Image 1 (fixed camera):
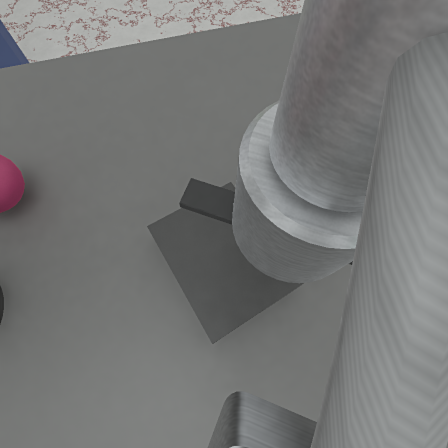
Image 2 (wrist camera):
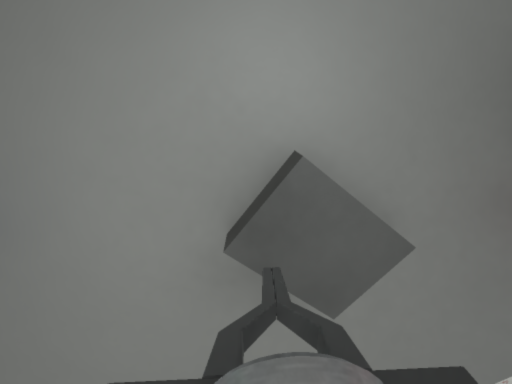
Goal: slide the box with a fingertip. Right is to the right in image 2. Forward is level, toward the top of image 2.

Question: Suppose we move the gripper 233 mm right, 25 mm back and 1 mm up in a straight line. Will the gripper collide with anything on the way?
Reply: No
